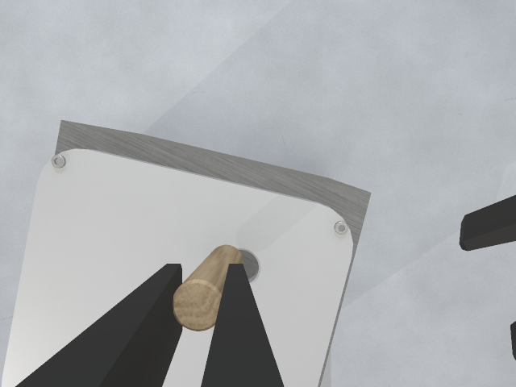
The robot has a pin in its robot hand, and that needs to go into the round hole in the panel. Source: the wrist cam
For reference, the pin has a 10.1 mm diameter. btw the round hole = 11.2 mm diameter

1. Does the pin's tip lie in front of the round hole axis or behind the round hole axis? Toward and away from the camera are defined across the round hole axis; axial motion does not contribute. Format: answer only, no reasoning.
In front
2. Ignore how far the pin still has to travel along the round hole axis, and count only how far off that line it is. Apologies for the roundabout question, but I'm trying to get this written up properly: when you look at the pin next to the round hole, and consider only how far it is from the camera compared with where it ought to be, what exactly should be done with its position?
Move it farther from the camera
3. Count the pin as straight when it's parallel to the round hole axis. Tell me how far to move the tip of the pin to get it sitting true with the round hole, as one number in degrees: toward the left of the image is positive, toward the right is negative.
3°
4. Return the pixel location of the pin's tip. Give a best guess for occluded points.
[226, 261]
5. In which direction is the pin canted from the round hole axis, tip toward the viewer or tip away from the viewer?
Away
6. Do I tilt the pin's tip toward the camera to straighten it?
Yes.
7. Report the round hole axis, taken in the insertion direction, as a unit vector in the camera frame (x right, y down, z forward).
[0.02, -0.09, 1.00]
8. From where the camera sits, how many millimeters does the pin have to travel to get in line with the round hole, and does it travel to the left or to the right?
5 mm, to the right
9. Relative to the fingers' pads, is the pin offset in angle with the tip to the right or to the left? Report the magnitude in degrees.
Right, 4 degrees
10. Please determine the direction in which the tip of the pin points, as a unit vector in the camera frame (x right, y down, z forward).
[0.07, -0.04, 1.00]
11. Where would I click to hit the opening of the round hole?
[240, 268]
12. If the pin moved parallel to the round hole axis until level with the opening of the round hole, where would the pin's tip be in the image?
[228, 256]
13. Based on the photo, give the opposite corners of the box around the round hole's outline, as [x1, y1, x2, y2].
[222, 250, 258, 285]
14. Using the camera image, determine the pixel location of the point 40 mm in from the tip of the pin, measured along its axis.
[198, 304]
